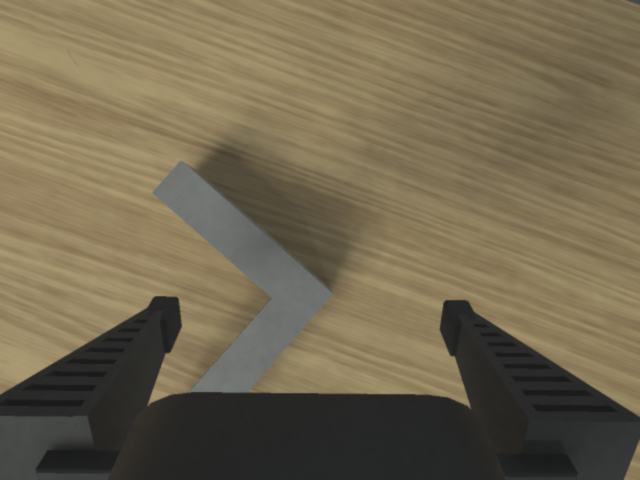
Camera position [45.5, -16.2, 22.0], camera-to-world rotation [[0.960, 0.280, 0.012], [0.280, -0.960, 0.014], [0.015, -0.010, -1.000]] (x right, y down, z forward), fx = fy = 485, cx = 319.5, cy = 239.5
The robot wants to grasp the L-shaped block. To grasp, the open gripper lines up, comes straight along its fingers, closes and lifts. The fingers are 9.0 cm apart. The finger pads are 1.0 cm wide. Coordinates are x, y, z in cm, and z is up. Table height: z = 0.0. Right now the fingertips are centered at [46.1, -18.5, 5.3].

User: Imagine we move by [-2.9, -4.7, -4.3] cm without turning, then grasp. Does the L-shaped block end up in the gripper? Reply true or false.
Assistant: true
